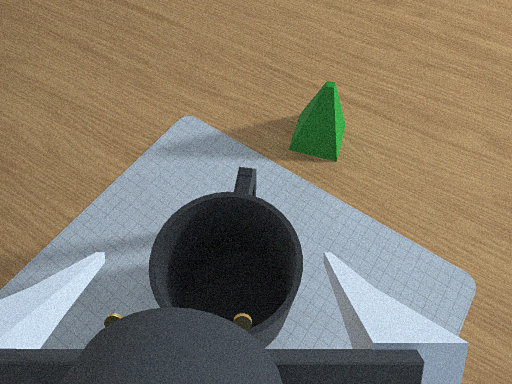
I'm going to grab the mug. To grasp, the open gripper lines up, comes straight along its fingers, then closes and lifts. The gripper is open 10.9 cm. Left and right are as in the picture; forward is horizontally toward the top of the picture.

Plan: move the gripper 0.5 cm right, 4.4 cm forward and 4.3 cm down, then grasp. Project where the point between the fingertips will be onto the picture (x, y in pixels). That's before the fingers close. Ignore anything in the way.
(231, 215)

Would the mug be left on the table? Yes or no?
No

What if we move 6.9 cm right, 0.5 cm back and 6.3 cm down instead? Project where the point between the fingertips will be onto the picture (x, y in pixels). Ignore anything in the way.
(330, 296)

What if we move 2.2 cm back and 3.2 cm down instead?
(217, 314)

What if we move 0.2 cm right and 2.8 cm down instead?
(223, 273)

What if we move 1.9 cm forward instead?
(216, 221)
